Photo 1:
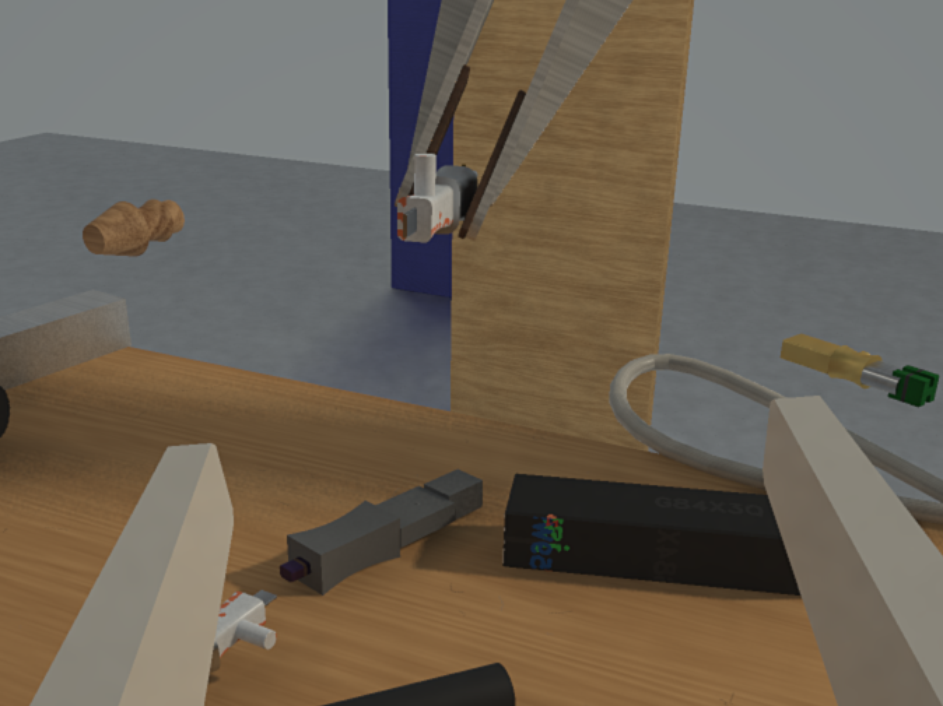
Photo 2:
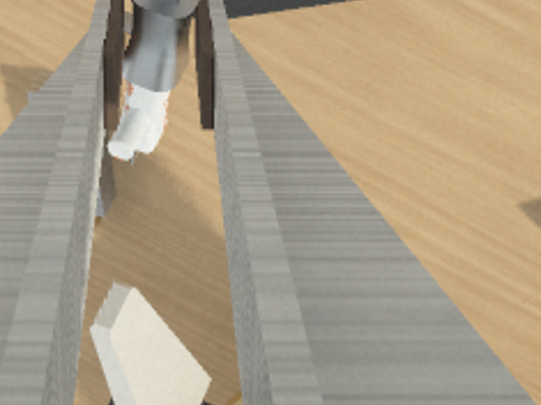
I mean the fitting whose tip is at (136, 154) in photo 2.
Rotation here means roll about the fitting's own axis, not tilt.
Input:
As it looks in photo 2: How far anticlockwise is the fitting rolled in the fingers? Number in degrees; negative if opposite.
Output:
-21.4
